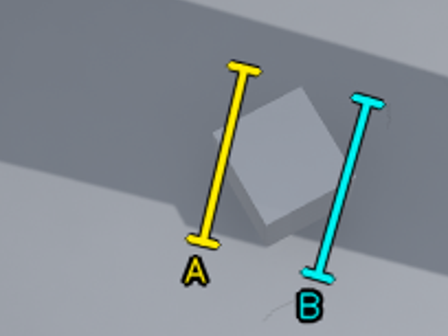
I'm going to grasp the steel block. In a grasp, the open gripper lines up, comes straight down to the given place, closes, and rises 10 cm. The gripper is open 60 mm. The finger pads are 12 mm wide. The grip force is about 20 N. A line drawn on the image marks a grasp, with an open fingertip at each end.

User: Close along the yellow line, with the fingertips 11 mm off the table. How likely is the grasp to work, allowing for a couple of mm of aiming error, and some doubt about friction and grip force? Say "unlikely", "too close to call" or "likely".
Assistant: unlikely
